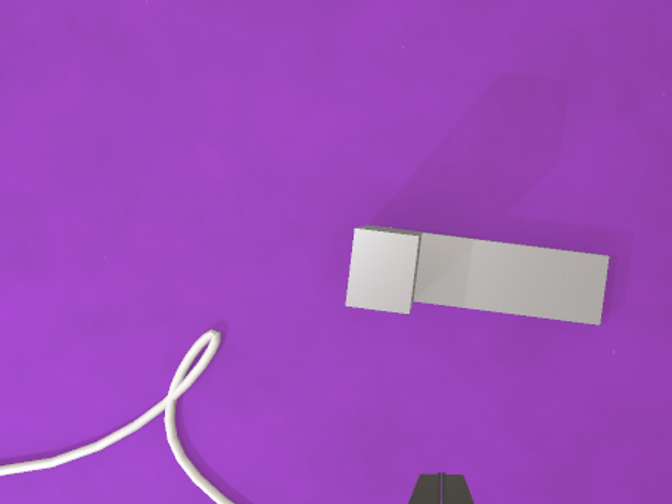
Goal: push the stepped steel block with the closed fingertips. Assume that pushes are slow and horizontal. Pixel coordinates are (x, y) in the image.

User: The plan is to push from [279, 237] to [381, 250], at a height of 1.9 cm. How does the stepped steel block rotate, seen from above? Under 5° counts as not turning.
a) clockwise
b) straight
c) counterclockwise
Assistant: b
